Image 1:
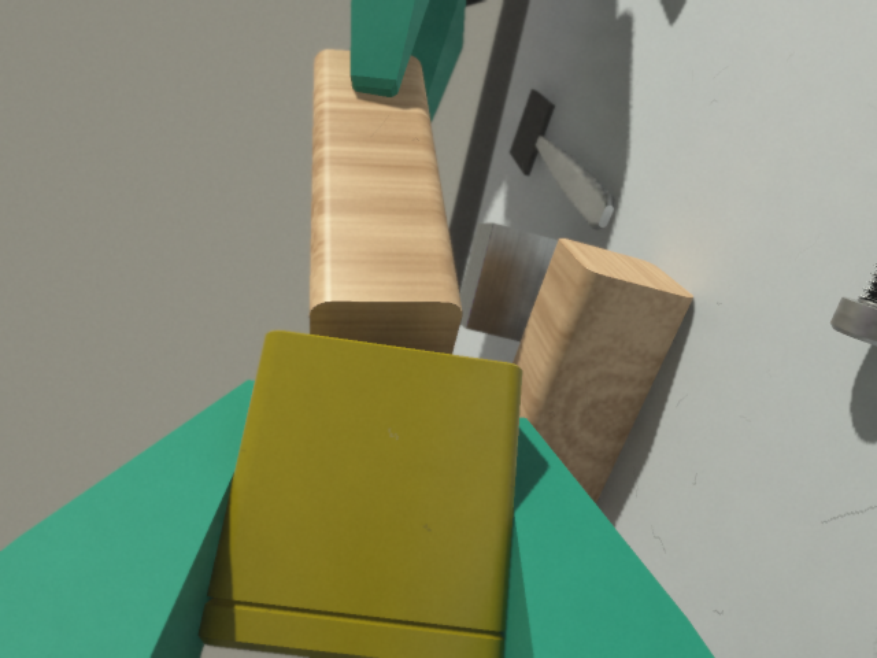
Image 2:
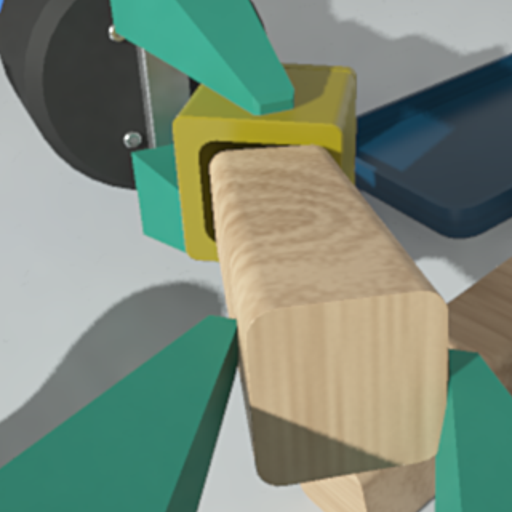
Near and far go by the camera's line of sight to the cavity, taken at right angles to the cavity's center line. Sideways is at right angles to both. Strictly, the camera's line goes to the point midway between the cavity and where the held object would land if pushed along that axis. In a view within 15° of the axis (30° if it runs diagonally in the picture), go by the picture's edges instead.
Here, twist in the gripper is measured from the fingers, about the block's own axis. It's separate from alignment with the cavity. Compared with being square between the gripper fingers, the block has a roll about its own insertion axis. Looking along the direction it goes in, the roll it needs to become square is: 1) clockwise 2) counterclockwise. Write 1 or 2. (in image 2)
1
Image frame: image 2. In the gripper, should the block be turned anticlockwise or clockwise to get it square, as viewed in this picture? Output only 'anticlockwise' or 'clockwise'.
clockwise
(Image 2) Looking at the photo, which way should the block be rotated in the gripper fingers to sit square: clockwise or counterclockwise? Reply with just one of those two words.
clockwise
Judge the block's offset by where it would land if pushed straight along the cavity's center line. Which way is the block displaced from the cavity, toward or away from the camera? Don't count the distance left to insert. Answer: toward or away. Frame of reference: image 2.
toward
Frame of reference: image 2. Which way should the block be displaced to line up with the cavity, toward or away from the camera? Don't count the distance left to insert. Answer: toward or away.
away
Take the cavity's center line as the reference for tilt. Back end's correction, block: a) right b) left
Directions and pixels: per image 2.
b
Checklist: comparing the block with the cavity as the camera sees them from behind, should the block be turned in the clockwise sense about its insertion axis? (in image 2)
Yes
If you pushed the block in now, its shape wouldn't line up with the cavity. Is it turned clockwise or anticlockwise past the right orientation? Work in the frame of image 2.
It's turned anticlockwise past it.
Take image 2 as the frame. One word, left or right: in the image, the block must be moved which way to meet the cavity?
left
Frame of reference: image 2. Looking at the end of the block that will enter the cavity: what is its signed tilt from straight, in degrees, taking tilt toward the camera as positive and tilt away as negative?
-16°
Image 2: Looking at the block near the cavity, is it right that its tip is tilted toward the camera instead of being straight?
No
